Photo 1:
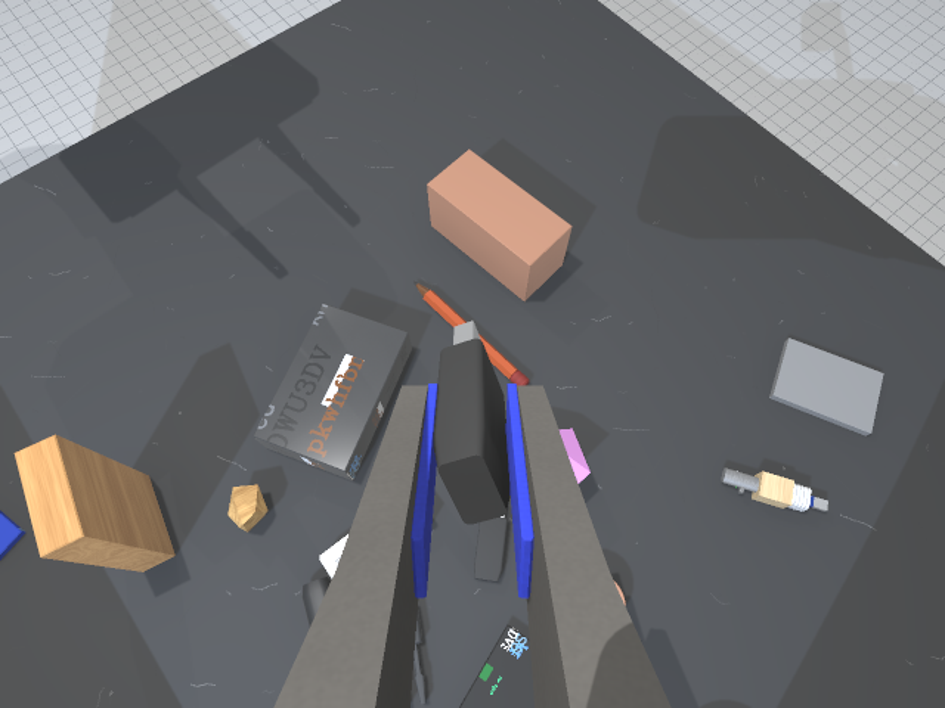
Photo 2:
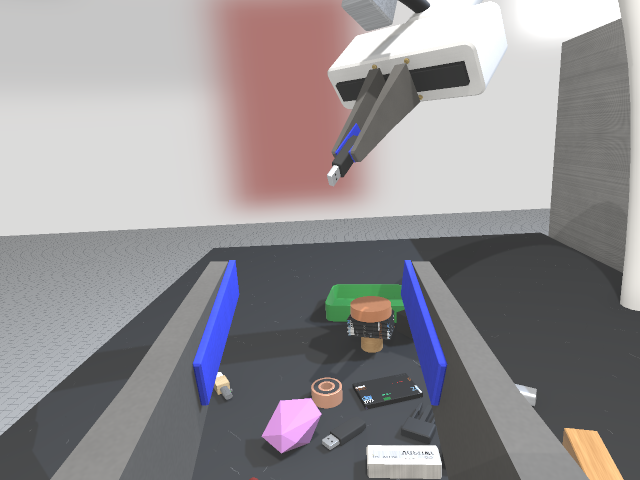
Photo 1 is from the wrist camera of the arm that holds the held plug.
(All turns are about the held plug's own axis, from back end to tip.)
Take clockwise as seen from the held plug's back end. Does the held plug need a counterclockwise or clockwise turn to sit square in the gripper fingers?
clockwise
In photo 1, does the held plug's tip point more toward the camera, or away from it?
away
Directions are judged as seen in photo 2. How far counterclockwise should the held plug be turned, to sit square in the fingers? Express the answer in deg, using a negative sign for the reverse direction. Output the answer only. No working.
19.9
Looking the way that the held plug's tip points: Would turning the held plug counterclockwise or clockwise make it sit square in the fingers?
clockwise
